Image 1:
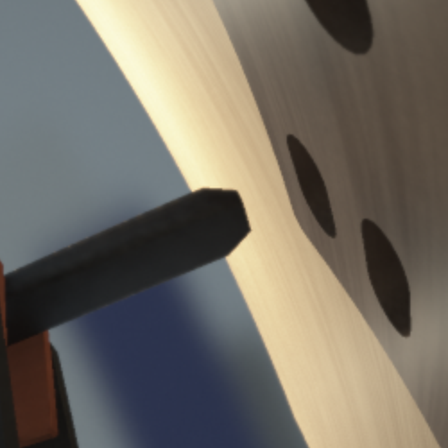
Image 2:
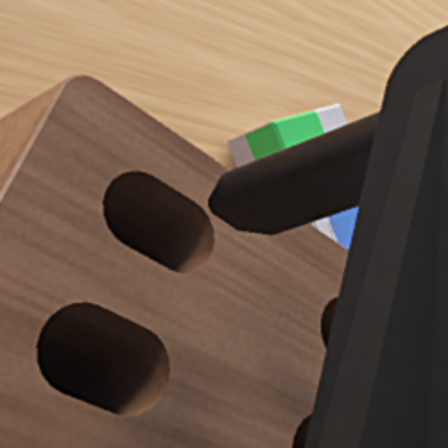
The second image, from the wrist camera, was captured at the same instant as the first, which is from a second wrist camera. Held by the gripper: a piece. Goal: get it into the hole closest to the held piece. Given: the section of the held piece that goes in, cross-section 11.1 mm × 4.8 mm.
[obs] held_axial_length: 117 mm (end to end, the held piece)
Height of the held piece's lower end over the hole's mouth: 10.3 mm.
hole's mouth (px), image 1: (312, 187)
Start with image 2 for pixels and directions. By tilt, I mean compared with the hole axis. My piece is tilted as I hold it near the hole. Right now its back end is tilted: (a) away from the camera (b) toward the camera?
a
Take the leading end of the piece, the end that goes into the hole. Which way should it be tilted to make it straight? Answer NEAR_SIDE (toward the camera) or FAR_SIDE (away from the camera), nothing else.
FAR_SIDE
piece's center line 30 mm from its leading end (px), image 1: (39, 297)
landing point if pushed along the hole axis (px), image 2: (176, 232)
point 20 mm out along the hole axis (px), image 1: (185, 255)
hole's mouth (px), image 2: (161, 222)
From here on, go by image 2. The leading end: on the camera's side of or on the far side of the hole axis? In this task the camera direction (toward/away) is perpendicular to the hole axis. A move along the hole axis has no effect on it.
far side
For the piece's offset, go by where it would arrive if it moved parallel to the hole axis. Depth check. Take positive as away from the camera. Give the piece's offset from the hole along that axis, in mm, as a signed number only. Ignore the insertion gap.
+1.4
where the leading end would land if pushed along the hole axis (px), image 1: (309, 175)
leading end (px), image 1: (243, 210)
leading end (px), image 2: (227, 212)
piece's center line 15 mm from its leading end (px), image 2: (320, 178)
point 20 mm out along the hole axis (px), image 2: (267, 180)
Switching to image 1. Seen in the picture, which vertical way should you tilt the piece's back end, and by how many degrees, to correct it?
Down, 5°
